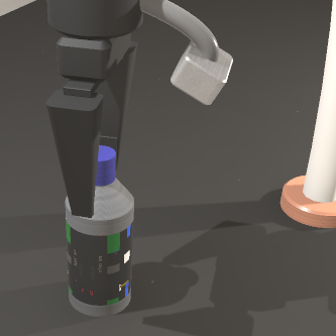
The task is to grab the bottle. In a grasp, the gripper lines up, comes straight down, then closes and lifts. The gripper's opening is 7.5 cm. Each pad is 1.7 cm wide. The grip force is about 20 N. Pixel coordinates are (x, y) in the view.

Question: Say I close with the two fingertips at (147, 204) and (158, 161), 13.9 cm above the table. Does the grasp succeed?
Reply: No.
